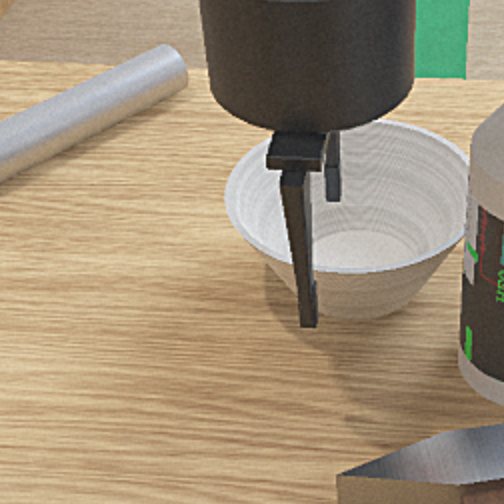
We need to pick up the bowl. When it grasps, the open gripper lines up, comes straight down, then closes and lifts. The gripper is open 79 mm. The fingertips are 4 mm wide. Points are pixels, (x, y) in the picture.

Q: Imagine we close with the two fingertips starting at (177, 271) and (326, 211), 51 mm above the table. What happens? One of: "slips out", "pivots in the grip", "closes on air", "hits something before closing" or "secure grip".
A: pivots in the grip
